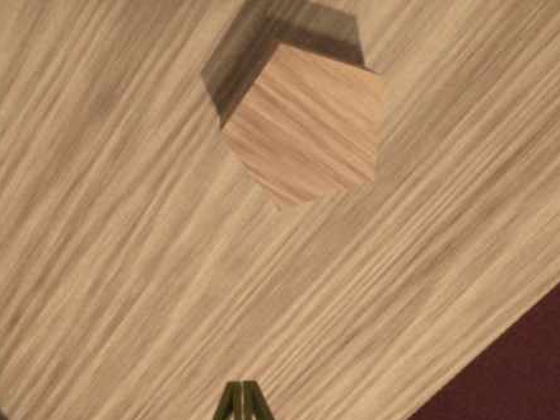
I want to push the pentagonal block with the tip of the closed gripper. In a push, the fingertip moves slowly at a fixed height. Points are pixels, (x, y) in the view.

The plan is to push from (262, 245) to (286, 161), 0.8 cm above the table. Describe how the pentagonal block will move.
It slides along with almost no turn.
